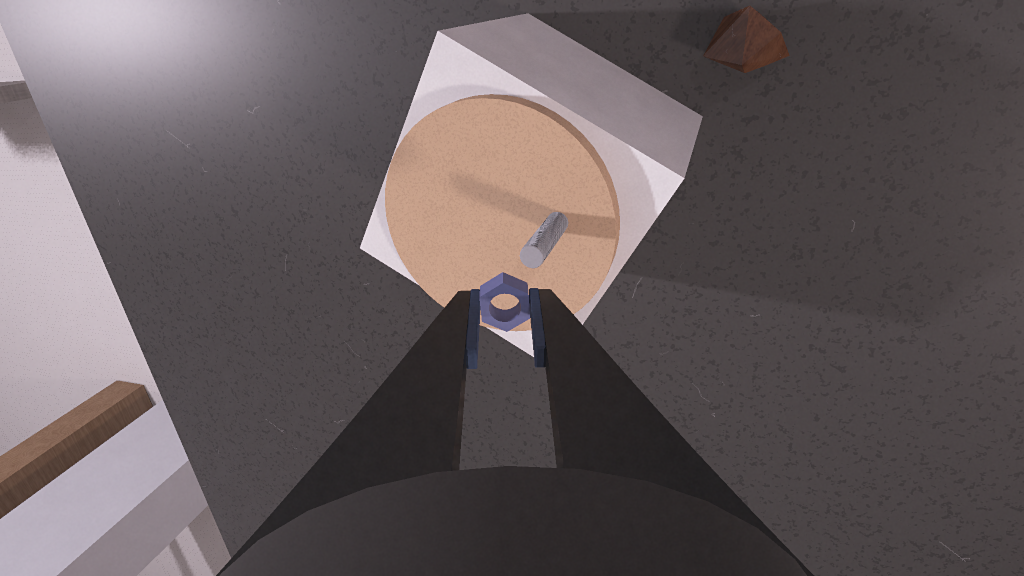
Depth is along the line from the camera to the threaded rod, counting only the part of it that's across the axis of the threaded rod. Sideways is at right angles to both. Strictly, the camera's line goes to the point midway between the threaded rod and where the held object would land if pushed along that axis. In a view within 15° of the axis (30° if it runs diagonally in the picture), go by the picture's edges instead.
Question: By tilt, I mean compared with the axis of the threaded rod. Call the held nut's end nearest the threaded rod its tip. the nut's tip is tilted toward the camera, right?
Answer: no
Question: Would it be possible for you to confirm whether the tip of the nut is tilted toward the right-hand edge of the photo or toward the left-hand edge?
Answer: It is tilted toward the left-hand edge.
